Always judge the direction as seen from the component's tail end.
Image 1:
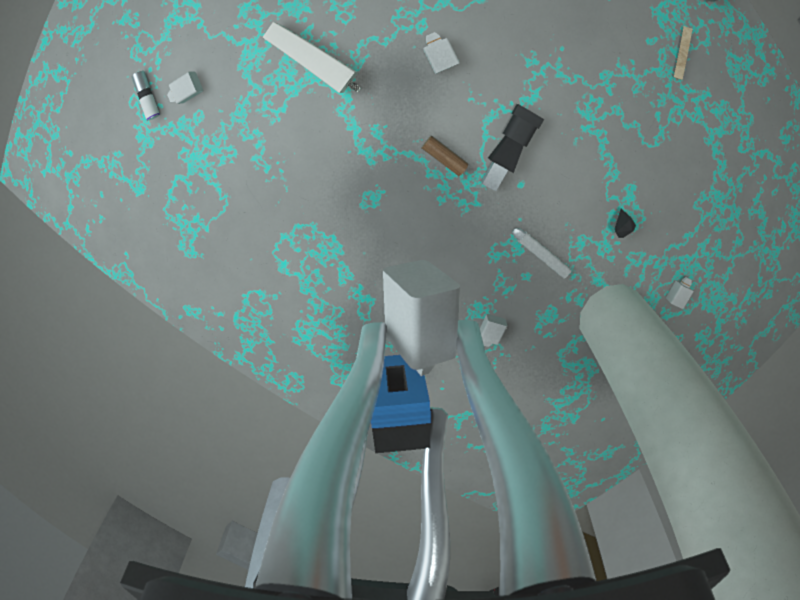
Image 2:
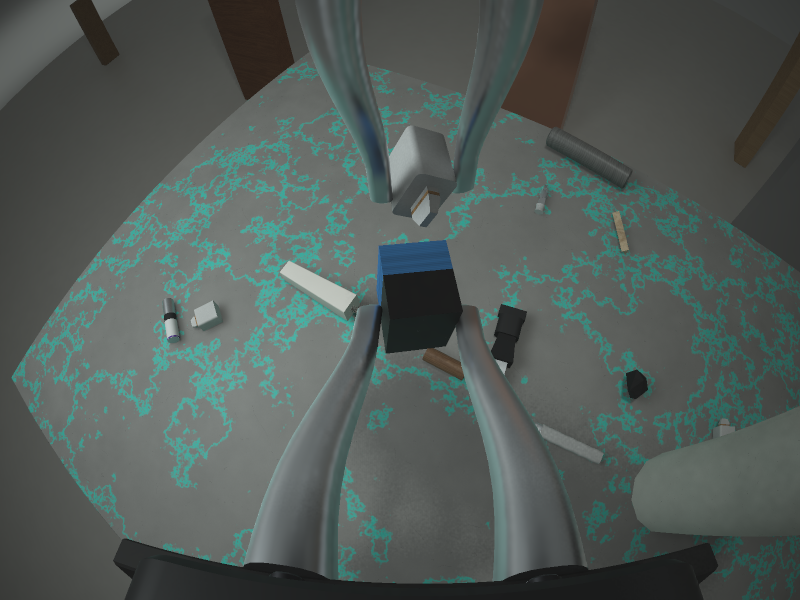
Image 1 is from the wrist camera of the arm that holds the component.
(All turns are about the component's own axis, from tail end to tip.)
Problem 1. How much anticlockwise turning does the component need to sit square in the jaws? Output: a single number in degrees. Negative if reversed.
-27

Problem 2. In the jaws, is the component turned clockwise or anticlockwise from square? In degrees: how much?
anticlockwise, 27°
